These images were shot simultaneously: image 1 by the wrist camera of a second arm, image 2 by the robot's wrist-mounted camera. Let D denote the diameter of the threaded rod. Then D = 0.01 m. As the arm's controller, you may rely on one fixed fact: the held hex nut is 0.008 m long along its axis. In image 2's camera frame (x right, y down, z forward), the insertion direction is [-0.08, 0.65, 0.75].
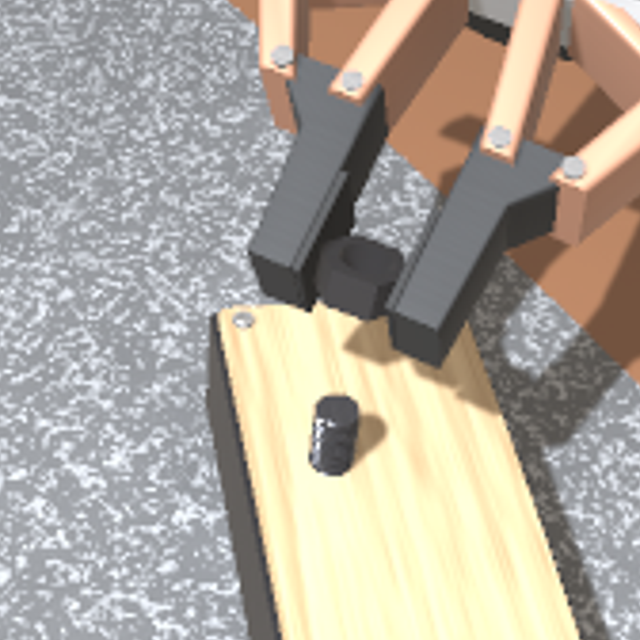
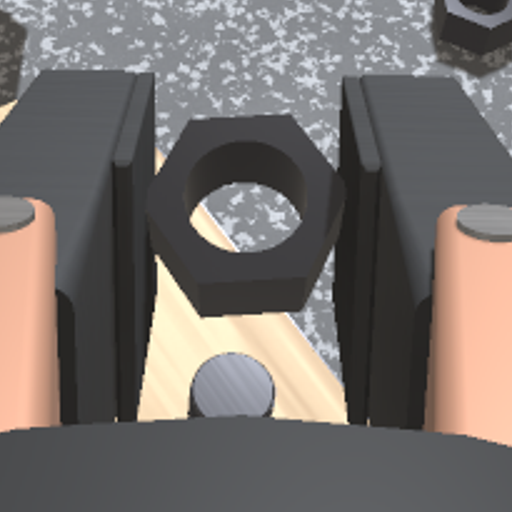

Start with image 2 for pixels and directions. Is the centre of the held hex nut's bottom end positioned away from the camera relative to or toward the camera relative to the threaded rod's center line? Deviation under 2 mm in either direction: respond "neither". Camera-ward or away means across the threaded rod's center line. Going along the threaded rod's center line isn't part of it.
neither
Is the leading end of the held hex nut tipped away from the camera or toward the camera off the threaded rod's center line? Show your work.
If it were straight, the held hex nut would be seen about 34° from end-on
It's seen about 24° from end-on
Its top leans 34 - 24 = 10° toward the camera, so its leading end points away from the camera
=> away
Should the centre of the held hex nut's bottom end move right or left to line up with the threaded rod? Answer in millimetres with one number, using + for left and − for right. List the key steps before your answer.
Leading end at [245, 234], threaded rod at [233, 389]
Gap along the axis ≈ 31.4 mm
Pushed straight on, it lands at [224, 389]
Its miss has a component of 8.1 px left
Scale that way ≈ 8.78 px/mm
Offset = 8.1 / 8.78 = 0.9 mm
=> -0.9
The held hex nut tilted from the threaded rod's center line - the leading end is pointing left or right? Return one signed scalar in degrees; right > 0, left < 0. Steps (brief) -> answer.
Leading end at [245, 234]
10 mm back along its center line: [246, 187]
If it were straight, that would be at [253, 170]
The difference has a component of 5.2 px left
At about 11.44 px/mm, that's 5.2 / 11.44 = 0.5 mm
Its top leans asin(0.5 / 10) = 3° that way, so its leading end points right
=> 3
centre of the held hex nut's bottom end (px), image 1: [357, 295]
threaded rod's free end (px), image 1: [338, 408]
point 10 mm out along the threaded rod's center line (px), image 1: [342, 373]
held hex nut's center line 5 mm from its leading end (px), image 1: [362, 274]
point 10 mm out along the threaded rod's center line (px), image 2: [239, 346]
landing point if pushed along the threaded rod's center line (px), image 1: [342, 409]
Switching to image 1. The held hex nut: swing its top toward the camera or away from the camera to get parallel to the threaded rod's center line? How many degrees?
8° toward
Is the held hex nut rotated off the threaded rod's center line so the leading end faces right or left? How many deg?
7° left
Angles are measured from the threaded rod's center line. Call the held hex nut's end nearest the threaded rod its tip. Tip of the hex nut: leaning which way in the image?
Left
